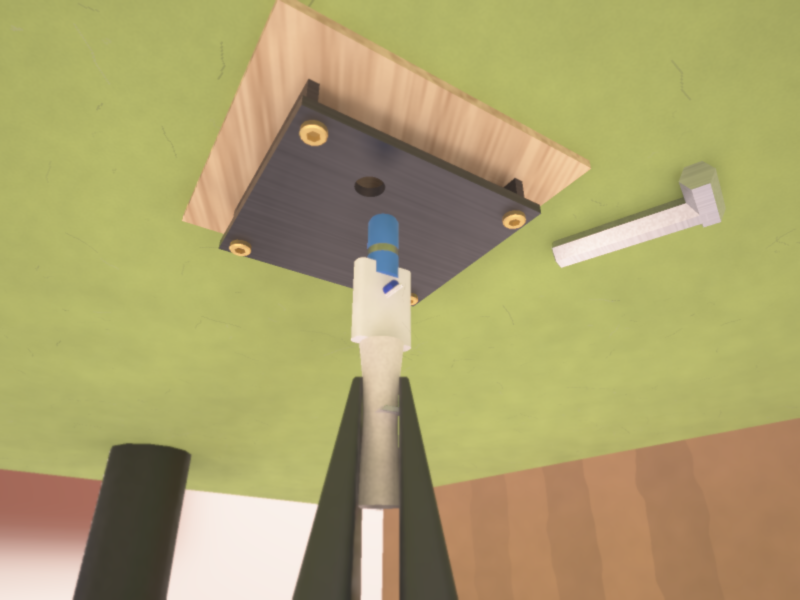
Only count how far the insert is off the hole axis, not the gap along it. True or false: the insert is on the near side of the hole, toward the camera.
True
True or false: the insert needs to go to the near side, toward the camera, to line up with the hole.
False
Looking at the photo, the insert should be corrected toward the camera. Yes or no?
No
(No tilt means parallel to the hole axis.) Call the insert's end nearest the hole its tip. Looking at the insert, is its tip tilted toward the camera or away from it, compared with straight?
toward
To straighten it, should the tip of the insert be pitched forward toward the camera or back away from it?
The tip should be pitched back away from the camera.
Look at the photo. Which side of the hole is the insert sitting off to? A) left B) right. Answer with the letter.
B
